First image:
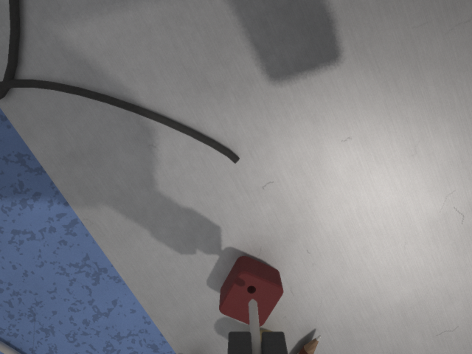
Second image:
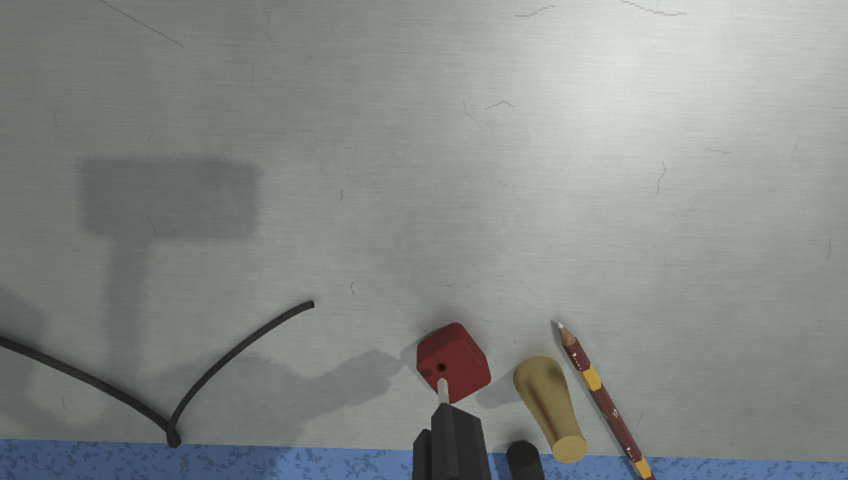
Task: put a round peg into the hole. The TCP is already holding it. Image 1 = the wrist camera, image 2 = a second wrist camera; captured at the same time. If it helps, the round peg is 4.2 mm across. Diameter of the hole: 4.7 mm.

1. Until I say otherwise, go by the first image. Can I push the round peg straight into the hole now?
Yes. It's lined up and straight, so slide it straight in.
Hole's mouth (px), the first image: (251, 289)
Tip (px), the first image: (252, 300)
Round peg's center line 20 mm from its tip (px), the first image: (254, 330)
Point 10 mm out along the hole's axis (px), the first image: (252, 302)
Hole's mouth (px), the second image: (441, 367)
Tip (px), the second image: (442, 379)
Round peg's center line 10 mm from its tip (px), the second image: (443, 395)
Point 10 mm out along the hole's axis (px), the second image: (442, 382)
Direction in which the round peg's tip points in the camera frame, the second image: [0.00, -0.31, 0.95]
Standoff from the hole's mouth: 8.3 mm
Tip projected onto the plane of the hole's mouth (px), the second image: (441, 367)
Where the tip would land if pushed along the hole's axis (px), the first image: (251, 289)

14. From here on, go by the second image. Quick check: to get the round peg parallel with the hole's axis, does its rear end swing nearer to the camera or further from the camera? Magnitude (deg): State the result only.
0°
